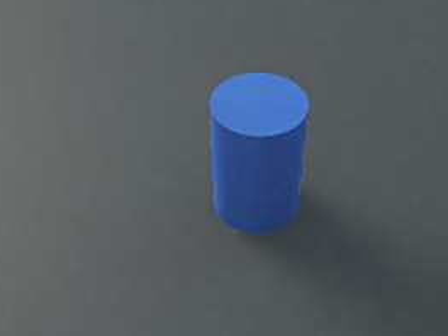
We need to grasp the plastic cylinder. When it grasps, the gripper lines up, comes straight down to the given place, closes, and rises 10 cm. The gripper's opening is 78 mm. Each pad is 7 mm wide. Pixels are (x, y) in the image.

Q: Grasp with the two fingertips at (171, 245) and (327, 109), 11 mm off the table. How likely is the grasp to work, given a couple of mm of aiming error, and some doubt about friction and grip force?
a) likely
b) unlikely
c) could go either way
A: a
